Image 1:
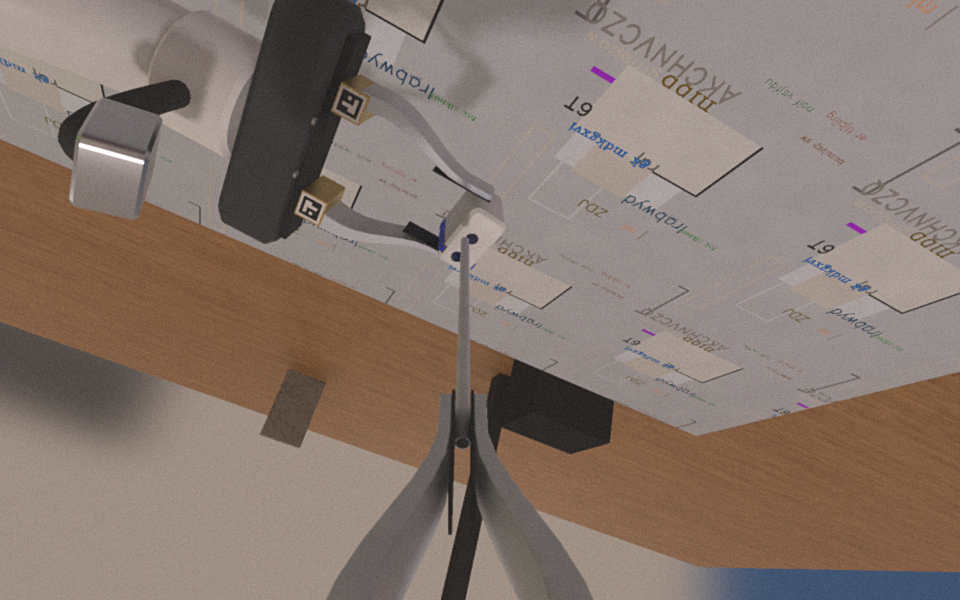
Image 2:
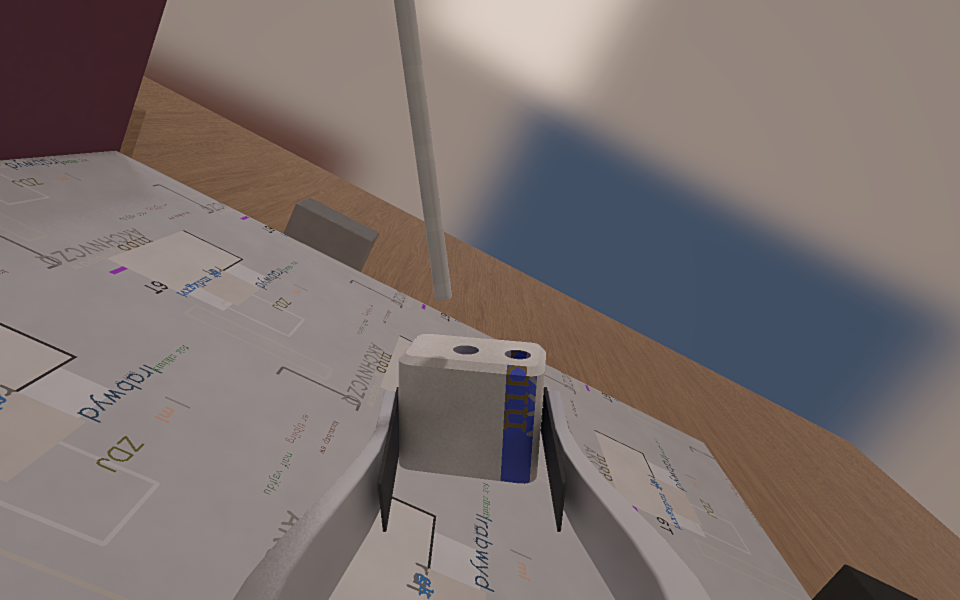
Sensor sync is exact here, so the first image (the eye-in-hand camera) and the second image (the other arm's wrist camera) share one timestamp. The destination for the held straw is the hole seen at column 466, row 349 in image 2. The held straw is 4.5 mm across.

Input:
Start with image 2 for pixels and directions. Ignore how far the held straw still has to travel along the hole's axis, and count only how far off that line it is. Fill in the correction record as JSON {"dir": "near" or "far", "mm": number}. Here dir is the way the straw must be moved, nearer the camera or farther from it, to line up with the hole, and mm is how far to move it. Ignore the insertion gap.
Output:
{"dir": "far", "mm": 7.8}
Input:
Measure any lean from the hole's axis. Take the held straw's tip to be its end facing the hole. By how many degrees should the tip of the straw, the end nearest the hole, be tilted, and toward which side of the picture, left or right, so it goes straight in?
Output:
8° to the left
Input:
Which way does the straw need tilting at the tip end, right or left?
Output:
Left
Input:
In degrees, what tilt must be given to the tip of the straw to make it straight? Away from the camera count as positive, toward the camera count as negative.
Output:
-5°
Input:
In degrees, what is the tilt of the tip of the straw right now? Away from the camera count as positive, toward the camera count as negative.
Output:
+5°
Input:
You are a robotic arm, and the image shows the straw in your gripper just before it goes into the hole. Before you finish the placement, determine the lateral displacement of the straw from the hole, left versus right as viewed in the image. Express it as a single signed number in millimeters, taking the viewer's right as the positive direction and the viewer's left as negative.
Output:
-6.6 mm
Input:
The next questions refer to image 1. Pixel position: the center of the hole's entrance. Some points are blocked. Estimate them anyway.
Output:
[471, 239]
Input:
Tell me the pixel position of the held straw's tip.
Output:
[465, 240]
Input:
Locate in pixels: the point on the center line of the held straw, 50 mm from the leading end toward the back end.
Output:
[464, 280]
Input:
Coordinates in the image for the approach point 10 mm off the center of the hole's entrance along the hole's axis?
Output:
[472, 248]
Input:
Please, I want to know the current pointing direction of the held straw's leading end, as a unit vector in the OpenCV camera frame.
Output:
[-0.01, -0.45, 0.89]
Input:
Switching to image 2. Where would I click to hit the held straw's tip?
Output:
[443, 297]
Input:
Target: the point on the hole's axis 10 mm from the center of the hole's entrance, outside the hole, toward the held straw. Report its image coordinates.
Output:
[467, 316]
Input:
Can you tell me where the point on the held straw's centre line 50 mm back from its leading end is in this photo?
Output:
[416, 96]
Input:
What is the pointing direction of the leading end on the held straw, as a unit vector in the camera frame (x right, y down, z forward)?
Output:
[0.11, 0.94, 0.34]
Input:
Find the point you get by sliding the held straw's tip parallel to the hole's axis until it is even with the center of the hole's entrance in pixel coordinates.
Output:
[442, 359]
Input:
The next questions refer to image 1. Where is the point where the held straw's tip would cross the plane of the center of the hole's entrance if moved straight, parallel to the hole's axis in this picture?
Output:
[464, 224]
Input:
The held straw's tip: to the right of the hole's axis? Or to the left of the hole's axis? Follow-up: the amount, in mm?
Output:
left, 3.9 mm
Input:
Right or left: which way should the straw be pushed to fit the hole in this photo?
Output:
It should be pushed to the right.
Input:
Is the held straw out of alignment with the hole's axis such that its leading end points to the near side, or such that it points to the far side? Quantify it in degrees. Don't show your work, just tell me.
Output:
far side, 10°
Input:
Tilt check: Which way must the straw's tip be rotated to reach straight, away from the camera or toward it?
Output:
The tip must be rotated 10° toward the camera.
